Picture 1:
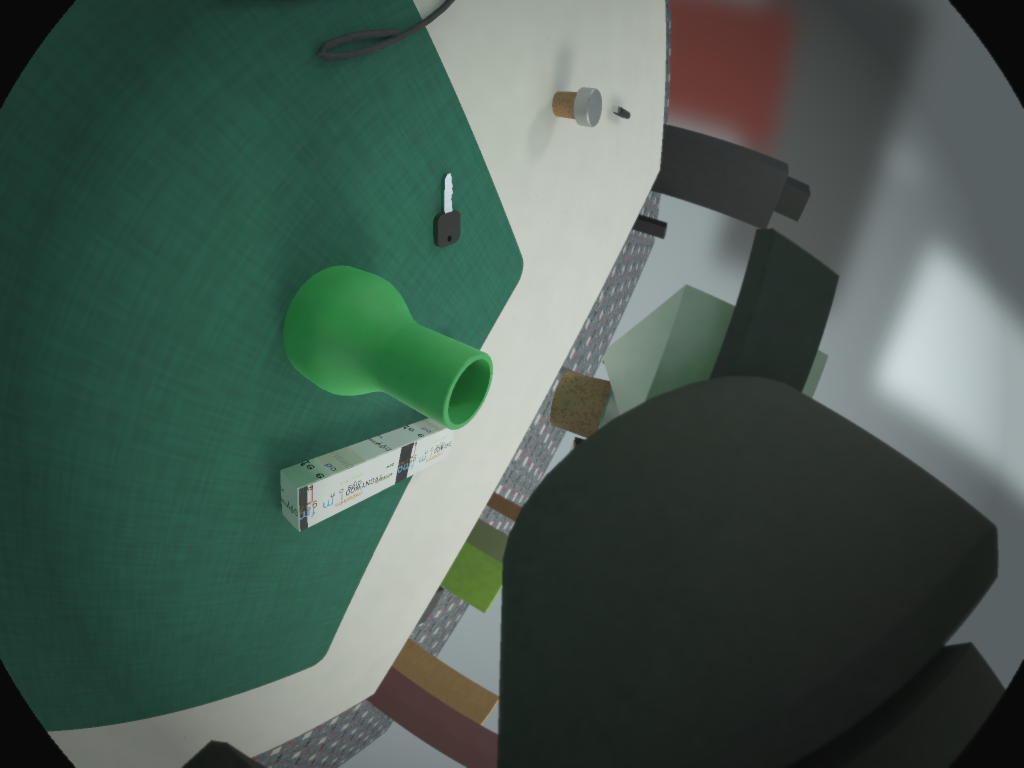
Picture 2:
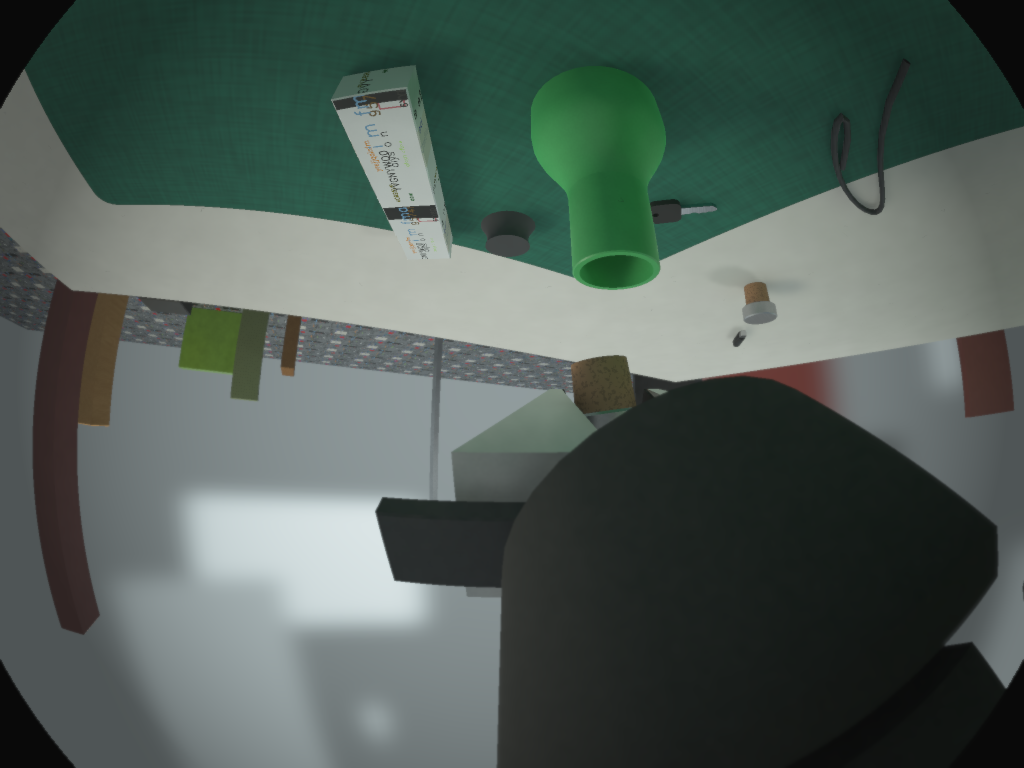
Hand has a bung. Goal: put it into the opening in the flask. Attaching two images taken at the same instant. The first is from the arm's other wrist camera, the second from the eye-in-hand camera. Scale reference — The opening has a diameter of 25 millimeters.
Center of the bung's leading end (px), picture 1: [561, 398]
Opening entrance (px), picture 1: [470, 392]
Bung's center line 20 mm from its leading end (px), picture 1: [607, 412]
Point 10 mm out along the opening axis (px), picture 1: [494, 404]
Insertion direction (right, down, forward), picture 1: [-0.85, -0.38, 0.35]
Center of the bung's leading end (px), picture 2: [598, 362]
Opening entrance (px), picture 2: [616, 272]
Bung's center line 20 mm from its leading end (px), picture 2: [606, 411]
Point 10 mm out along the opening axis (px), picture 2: [619, 300]
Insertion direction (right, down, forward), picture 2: [0.02, -0.99, 0.15]
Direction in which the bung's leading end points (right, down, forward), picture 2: [-0.11, -0.98, 0.15]
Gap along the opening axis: 23 mm
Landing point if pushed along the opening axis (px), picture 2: [596, 307]
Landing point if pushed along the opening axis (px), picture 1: [512, 376]

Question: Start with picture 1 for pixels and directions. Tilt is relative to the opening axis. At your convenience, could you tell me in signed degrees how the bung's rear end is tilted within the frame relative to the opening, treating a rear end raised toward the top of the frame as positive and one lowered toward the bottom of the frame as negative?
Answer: +7°

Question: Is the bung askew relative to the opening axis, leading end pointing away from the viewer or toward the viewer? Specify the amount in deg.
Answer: Away, 3 degrees

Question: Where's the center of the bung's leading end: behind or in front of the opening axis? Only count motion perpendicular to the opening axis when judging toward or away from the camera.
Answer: Behind

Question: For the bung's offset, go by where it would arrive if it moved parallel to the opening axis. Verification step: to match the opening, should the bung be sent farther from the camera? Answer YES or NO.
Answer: NO

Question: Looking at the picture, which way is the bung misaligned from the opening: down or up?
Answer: Up

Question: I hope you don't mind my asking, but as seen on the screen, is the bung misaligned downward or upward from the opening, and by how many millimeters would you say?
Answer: Upward, 12 mm

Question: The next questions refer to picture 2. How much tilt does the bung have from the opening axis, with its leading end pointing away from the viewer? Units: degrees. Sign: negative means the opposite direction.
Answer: -2

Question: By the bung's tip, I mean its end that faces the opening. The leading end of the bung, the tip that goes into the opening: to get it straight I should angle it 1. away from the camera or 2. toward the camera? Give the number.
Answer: 1
